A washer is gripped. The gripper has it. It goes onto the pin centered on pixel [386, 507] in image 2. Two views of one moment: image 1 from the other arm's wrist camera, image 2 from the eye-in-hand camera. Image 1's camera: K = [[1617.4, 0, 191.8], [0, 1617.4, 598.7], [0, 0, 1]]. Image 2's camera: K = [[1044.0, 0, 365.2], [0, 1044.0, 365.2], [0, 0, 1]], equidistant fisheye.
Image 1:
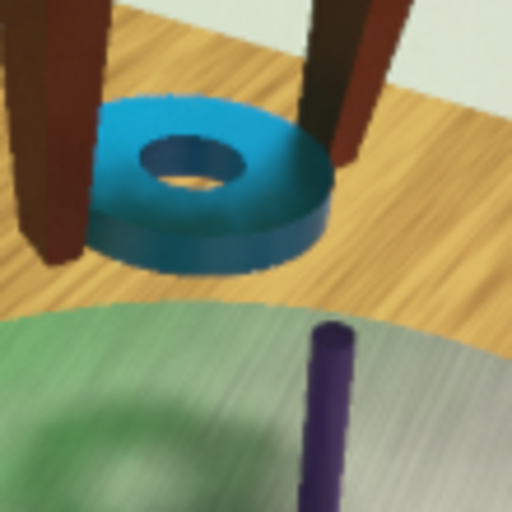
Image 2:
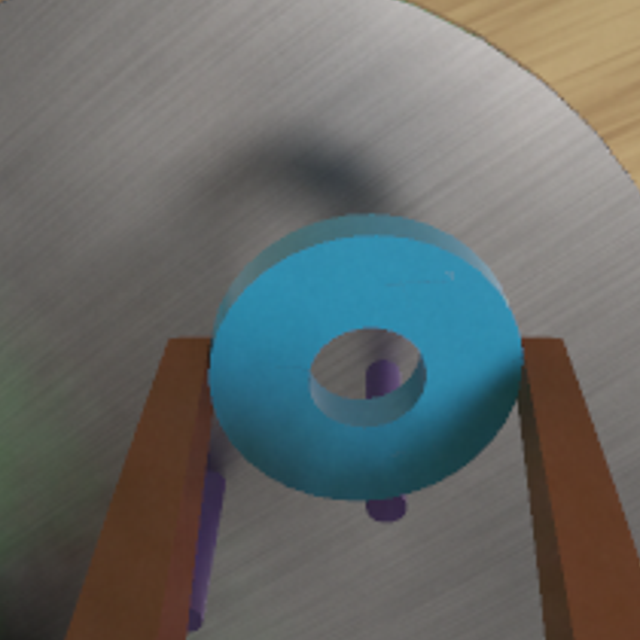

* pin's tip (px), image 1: [333, 335]
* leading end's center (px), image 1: [188, 202]
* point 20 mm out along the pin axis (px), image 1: [344, 207]
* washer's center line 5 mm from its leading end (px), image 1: [191, 170]
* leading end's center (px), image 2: [363, 352]
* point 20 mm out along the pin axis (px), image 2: [388, 598]
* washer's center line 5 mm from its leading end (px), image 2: [366, 372]
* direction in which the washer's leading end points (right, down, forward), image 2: [-0.09, -0.54, 0.84]
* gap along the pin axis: 5.1 mm
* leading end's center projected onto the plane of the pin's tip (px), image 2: [363, 333]
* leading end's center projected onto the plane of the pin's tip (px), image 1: [188, 232]
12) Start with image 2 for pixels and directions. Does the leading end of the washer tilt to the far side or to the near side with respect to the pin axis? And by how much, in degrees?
0 degrees
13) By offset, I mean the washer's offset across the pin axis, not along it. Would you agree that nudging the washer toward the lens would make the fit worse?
Yes
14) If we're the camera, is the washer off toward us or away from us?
toward us
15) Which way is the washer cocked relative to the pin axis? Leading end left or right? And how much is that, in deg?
left, 5 degrees
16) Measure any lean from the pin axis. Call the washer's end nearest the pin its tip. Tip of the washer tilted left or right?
Left
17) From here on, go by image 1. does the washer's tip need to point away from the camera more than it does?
yes
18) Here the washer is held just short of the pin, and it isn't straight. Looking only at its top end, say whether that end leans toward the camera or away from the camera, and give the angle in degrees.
Away from the camera, 3°
